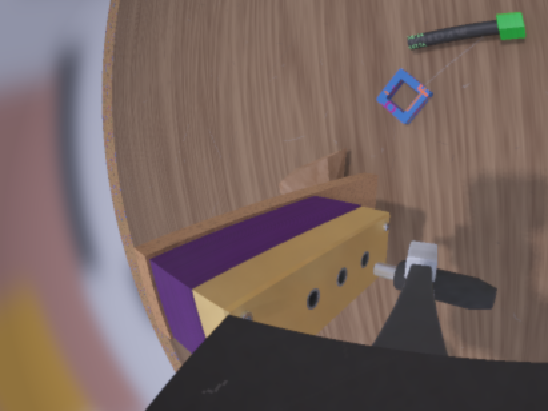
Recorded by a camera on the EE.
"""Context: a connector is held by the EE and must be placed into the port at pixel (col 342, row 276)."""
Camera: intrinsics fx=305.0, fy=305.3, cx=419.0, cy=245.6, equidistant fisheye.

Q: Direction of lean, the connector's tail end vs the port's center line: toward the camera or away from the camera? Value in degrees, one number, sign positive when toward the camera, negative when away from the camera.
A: +7

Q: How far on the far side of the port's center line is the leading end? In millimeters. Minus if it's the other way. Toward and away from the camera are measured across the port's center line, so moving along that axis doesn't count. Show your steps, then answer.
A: Leading end at [375, 268], port at [342, 276]
Gap along the axis ≈ 11.3 mm
Pushed straight in, it lands at [351, 260]
Its miss has a component of 3.9 px away from the camera
Scale that way ≈ 1.17 px/mm
Offset = 3.9 / 1.17 = 3.3 mm
=> +3.3
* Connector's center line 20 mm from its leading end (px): [422, 280]
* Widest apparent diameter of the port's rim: 15 px
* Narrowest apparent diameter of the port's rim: 7 px
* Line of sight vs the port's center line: 62°
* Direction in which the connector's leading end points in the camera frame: [-0.90, -0.20, 0.39]
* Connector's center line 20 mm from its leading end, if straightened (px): [424, 281]
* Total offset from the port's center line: 7.8 mm
